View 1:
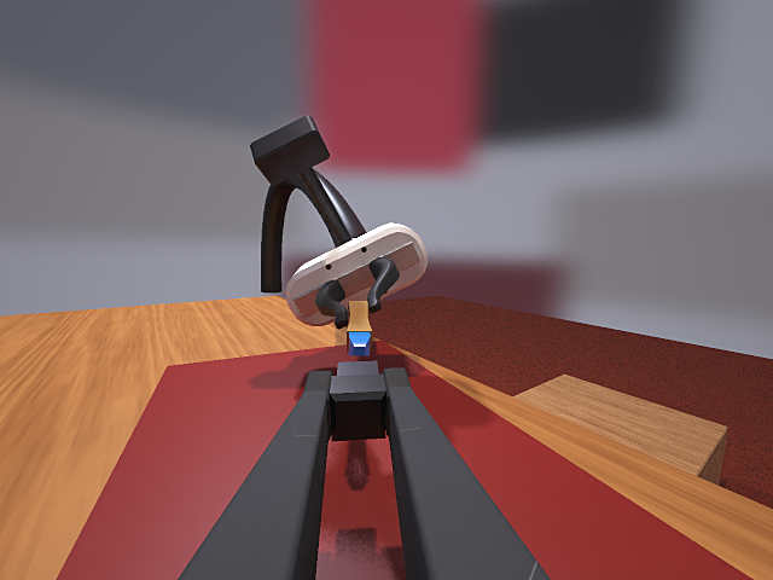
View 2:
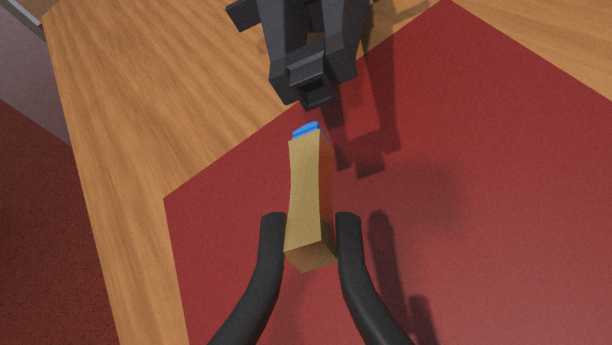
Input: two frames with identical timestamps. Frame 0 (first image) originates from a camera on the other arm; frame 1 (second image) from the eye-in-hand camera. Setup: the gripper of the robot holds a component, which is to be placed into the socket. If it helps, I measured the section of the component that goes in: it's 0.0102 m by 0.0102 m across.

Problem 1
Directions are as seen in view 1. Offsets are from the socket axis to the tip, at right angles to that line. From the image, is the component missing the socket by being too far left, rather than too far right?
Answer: No
